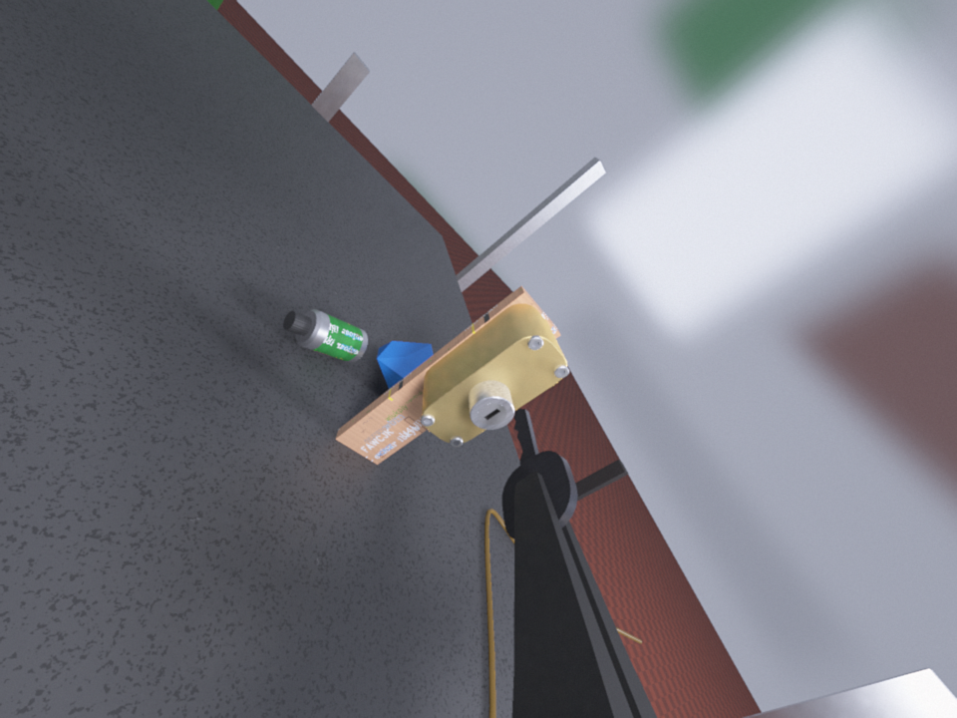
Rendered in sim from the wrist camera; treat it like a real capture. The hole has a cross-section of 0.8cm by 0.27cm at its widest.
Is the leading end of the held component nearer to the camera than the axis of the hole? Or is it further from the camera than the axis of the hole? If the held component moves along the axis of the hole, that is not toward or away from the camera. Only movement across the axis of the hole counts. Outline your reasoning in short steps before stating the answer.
Tip at [519, 411], hole at [492, 414]
Gap along the axis ≈ 12.0 mm
Pushed straight in, it lands at [514, 392]
Its miss has a component of 16.6 px nearer to the camera
Scale that way ≈ 1.65 px/mm
Offset = 16.6 / 1.65 = 10.1 mm
Answer: Nearer

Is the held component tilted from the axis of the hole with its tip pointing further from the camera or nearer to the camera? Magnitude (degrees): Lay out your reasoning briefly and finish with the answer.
Tip at [519, 411]
30 mm back along its center line: [530, 466]
If it were straight, that would be at [533, 468]
The difference has a component of 2.1 px nearer to the camera
At about 1.83 px/mm, that's 2.1 / 1.83 = 1.1 mm
Its tail end leans asin(1.1 / 30) = 2° that way, so its tip points further from the camera
Answer: 2° further

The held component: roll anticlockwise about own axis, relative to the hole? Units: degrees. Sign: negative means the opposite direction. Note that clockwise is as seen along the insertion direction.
+5
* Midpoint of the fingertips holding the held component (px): [533, 481]
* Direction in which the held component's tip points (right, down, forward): [-0.05, -0.54, 0.84]
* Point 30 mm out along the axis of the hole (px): [500, 466]
